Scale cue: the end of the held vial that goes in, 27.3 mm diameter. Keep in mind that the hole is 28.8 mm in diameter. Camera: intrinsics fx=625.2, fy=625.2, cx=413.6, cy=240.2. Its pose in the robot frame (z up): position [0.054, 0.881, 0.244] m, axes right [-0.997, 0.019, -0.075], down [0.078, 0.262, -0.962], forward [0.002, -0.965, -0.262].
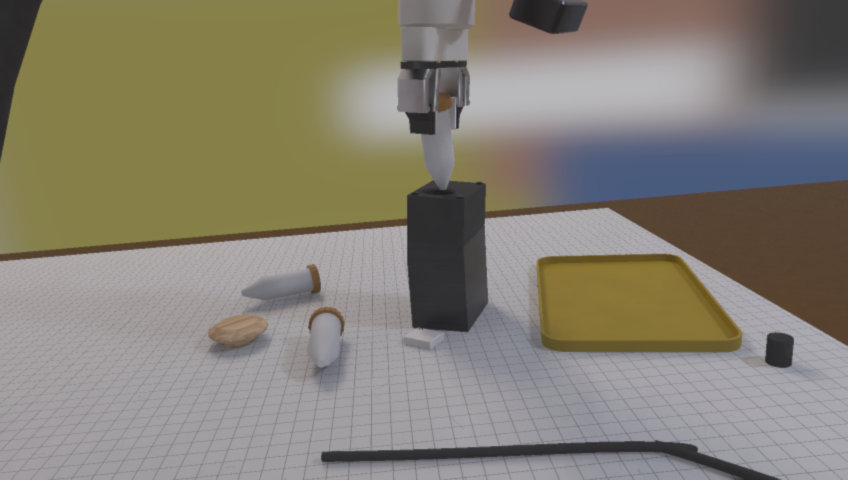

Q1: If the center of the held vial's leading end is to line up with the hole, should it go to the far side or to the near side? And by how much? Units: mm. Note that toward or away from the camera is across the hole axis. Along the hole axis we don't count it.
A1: Unclear from this view: somewhere between 9.0 mm to the near side and 10.0 mm to the far side. A closer look or another angle would help.
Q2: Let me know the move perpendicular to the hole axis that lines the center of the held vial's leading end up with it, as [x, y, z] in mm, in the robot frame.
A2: [3.2, -4.9, 0.4]
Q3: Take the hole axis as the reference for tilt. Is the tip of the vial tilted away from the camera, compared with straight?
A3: Yes
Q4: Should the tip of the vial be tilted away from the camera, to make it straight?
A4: No
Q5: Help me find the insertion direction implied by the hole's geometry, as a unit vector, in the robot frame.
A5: [0.08, -0.03, -1.00]
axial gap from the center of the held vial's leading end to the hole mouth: 3.7 mm
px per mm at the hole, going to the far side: 0.2
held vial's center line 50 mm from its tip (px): [436, 138]
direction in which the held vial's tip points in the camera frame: [0.14, 0.86, 0.49]
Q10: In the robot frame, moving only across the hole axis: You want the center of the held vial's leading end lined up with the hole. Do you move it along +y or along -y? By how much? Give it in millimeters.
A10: Unclear from this view: probably between 12.0 mm -y and 6.0 mm +y. A closer look or another angle would help.
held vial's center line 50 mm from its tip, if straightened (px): [443, 135]
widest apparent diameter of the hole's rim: 30 px
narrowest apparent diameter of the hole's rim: 6 px
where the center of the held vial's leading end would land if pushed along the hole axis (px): [443, 192]
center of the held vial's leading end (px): [443, 188]
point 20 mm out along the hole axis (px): [439, 170]
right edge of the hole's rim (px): [454, 191]
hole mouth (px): [439, 191]
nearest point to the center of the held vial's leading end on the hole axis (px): [439, 187]
